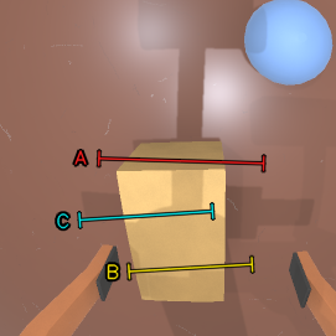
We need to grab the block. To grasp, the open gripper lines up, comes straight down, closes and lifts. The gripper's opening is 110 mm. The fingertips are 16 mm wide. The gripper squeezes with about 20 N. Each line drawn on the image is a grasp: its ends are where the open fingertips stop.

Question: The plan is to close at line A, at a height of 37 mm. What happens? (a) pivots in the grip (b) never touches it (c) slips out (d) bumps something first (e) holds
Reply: e
